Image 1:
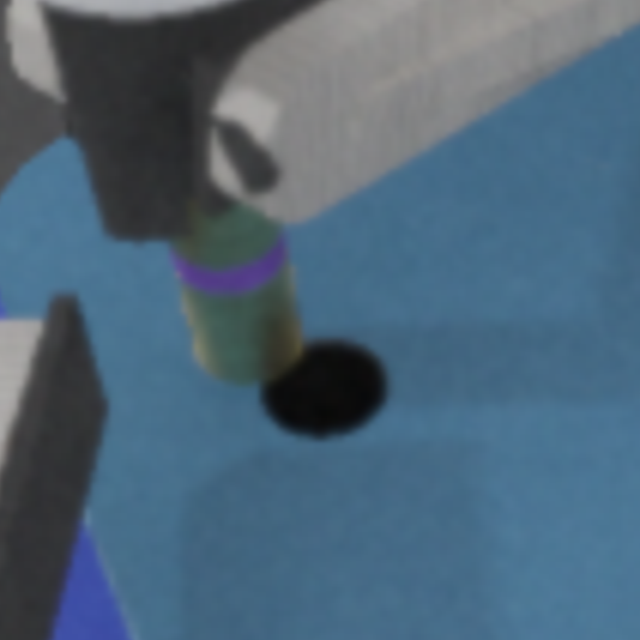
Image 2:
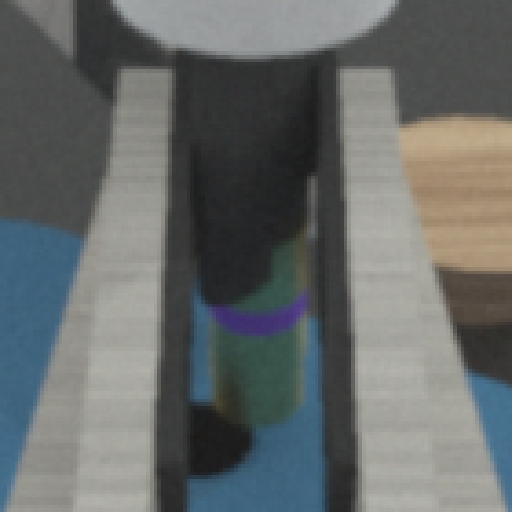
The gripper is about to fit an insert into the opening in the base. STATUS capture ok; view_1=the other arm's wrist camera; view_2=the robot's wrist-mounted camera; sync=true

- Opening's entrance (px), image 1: (324, 387)
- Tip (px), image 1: (250, 345)
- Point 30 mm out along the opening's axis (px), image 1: (270, 65)
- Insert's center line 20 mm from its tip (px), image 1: (205, 137)
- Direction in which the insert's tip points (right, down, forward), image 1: [-0.02, 0.59, 0.81]
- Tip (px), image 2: (257, 397)
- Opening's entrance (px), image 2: (198, 438)
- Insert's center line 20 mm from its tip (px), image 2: (256, 198)
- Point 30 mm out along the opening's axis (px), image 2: (187, 132)
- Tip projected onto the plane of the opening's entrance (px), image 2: (258, 423)
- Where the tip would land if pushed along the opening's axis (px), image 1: (255, 372)
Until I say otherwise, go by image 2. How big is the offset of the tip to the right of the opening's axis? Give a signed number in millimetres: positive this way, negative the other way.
4.9
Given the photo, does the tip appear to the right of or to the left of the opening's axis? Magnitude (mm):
4.9 mm right
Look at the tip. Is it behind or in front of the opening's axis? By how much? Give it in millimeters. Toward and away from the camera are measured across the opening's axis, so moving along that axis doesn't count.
1.6 mm behind
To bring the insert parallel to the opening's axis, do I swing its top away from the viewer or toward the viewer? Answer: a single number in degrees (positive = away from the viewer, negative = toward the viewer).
0
